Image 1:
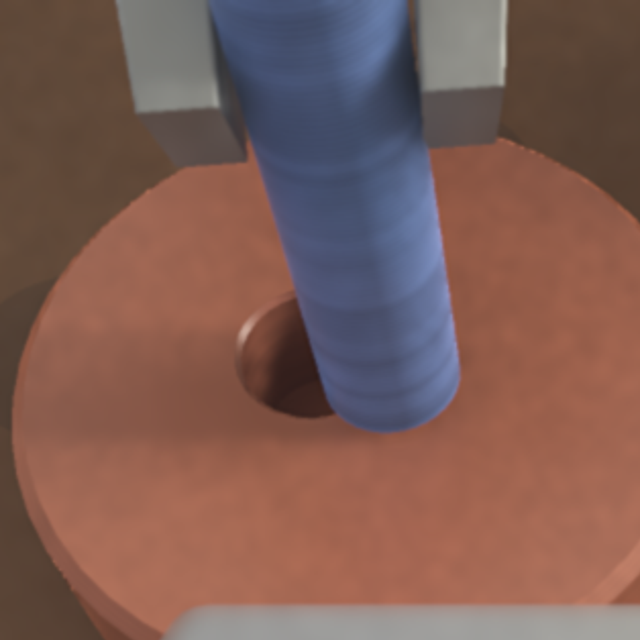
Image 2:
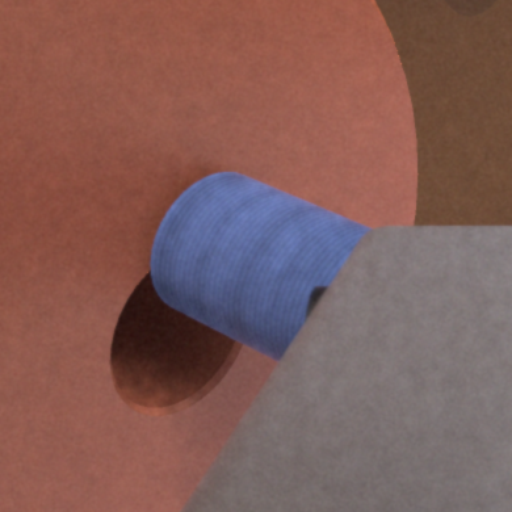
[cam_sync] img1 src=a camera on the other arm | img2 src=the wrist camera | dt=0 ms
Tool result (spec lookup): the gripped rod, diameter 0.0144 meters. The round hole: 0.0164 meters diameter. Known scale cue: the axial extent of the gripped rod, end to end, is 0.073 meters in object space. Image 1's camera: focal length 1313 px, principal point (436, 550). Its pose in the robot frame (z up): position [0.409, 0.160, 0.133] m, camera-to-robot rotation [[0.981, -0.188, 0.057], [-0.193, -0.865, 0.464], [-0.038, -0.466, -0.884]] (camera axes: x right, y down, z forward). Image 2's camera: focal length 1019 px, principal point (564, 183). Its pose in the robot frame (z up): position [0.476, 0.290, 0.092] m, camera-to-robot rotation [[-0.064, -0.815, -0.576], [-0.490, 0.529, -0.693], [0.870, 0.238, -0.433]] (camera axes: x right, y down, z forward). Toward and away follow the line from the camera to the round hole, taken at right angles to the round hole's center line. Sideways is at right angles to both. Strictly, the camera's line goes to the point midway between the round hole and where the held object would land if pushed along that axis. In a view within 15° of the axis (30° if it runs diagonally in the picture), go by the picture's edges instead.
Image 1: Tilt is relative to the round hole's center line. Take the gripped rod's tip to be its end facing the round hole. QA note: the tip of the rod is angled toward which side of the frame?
Right

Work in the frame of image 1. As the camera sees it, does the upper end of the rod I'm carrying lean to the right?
No

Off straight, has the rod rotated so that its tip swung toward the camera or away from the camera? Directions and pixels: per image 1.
Toward the camera

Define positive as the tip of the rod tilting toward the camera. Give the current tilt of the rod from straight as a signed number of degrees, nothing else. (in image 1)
2

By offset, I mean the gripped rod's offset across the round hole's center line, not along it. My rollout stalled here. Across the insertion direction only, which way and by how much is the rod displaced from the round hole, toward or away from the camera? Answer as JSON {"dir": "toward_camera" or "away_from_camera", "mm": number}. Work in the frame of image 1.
{"dir": "toward_camera", "mm": 5.2}

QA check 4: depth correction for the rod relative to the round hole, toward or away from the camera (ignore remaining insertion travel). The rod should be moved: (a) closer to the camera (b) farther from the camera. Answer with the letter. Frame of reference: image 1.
b
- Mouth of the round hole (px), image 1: (315, 350)
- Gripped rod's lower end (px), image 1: (391, 375)
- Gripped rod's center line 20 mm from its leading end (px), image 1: (363, 245)
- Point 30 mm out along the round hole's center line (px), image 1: (274, 144)
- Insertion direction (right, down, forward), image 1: [0.04, 0.47, 0.88]
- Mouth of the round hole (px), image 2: (186, 330)
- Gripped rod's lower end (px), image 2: (212, 241)
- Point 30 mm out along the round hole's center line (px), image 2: (433, 434)
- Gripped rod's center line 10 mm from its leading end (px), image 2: (287, 276)
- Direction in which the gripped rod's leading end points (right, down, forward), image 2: [-0.85, -0.30, 0.42]
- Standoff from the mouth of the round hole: 0.7 mm
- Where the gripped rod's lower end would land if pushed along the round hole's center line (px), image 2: (207, 240)
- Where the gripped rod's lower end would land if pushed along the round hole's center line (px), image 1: (392, 379)
